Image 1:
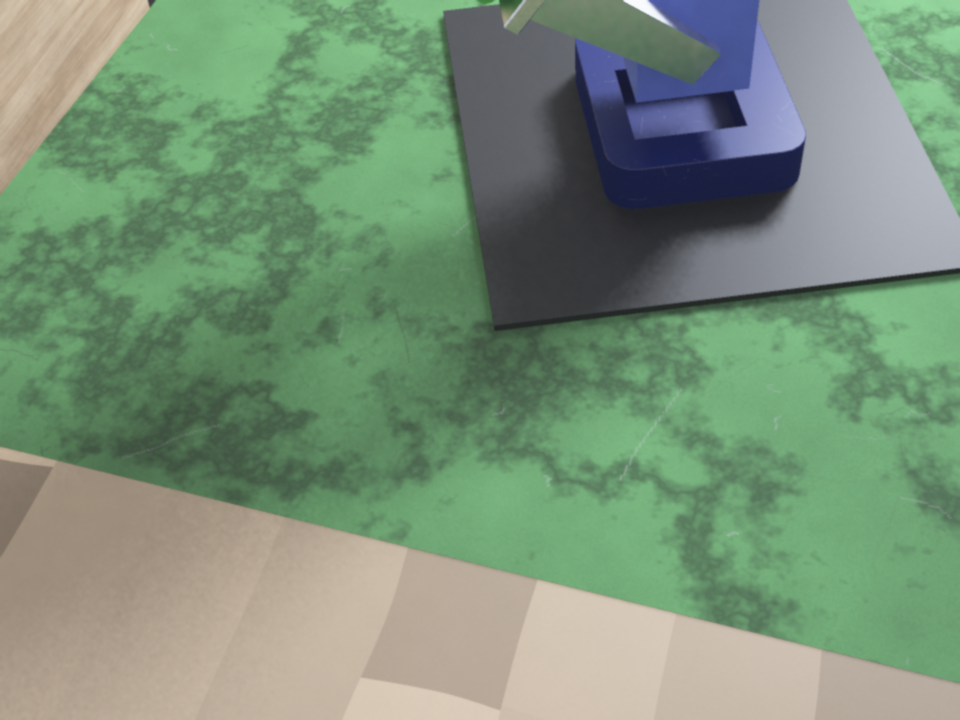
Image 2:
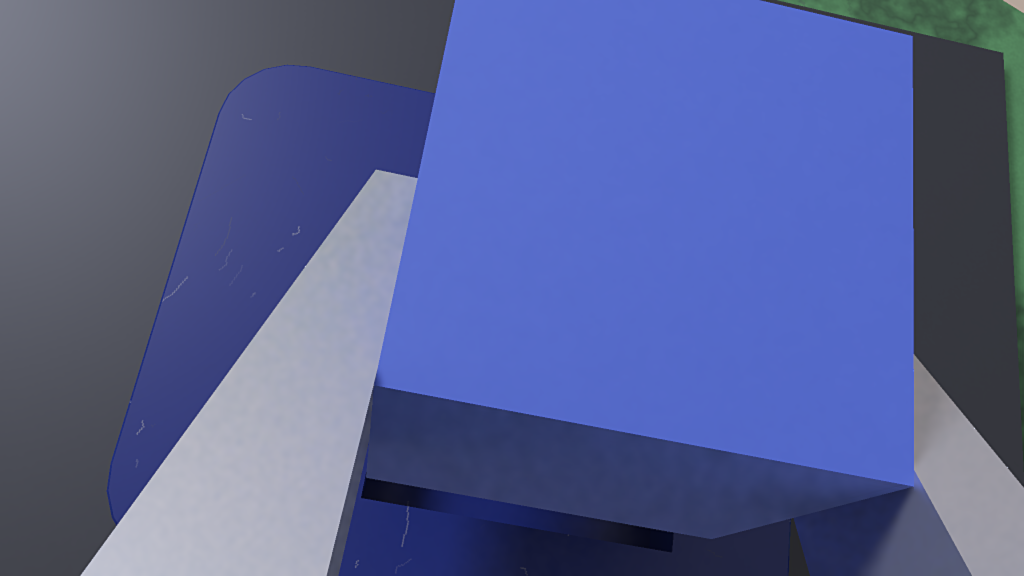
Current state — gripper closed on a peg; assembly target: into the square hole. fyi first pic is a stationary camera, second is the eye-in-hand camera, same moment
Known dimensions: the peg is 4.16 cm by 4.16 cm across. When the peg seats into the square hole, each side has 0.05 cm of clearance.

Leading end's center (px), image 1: (680, 60)
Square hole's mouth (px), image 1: (679, 97)
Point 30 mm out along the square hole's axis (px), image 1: (683, 31)
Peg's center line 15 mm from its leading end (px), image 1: (683, 27)
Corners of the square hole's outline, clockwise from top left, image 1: (614, 70), (721, 57), (747, 125), (634, 139)
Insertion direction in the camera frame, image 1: [0.06, 0.65, 0.76]
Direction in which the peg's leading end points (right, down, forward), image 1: [0.06, 0.65, 0.76]
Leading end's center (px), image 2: (564, 341)
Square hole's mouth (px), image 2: (540, 373)
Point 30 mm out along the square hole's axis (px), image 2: (589, 305)
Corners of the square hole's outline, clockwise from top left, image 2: (420, 210), (696, 266), (672, 552), (360, 498)
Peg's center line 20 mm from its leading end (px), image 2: (604, 287)
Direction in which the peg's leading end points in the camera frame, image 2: [-0.16, 0.34, 0.93]
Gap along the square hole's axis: 17 mm
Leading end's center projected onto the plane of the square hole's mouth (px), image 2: (540, 376)
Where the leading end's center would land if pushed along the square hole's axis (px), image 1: (678, 97)
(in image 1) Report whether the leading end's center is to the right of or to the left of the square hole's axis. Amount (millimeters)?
0 mm
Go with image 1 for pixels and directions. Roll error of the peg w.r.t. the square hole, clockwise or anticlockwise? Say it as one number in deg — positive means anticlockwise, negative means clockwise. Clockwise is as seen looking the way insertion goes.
0
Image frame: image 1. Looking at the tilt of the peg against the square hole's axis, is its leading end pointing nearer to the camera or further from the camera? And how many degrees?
0 degrees
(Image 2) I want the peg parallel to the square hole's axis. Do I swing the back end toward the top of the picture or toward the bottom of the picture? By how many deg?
0 degrees
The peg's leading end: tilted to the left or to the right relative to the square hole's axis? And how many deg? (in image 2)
0 degrees
